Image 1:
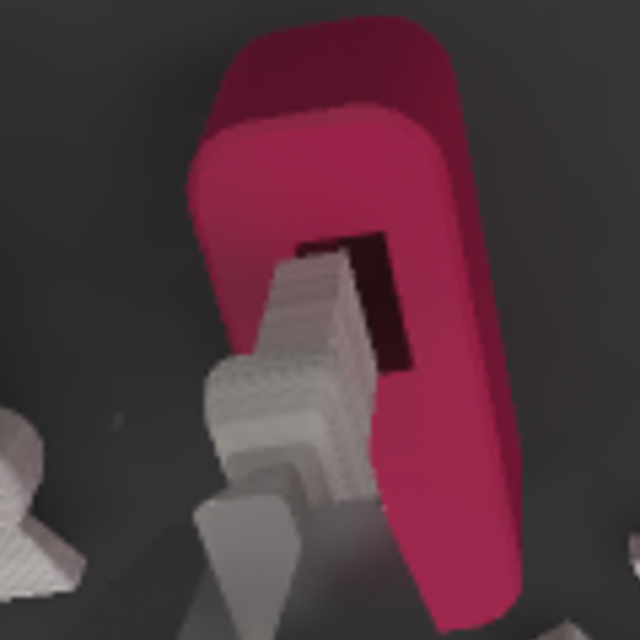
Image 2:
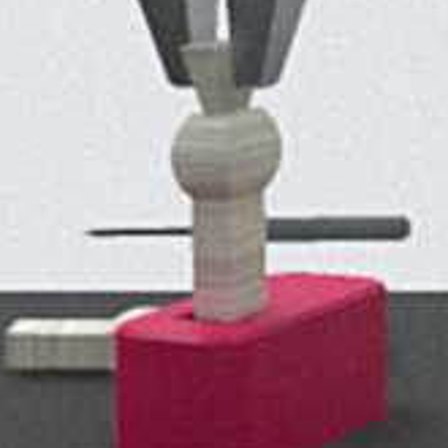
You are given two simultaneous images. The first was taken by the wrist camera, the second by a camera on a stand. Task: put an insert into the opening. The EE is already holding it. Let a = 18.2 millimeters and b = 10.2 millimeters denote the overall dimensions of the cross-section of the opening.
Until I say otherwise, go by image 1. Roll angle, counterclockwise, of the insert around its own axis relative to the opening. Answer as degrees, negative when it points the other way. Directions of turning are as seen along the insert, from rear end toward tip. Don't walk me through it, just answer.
1

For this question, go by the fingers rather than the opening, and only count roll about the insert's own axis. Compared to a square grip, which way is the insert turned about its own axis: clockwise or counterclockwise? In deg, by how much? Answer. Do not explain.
0°

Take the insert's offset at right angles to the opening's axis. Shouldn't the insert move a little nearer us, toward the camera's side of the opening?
Yes

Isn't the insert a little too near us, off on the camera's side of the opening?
No

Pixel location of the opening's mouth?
(355, 309)

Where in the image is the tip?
(329, 314)

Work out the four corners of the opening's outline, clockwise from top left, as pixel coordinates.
(294, 245), (383, 232), (413, 370), (330, 381)

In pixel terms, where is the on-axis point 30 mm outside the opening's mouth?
(331, 460)

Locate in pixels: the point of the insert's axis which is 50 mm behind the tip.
(277, 586)

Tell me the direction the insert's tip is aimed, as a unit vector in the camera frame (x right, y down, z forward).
[0.04, -0.64, 0.77]

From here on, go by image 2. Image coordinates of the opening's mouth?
(217, 312)

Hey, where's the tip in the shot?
(231, 312)

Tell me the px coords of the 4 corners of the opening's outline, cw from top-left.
(171, 318), (216, 302), (261, 306), (217, 322)

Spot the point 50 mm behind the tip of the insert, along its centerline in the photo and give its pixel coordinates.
(225, 56)

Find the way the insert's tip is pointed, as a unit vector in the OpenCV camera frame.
[0.03, 0.98, 0.18]

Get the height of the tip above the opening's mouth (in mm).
0 mm

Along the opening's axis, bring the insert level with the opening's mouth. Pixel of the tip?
(231, 313)

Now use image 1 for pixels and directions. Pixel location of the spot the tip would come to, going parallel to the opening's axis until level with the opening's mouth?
(329, 313)

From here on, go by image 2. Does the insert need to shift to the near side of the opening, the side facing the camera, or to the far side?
far

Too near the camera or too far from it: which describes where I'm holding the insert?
Too near the camera.
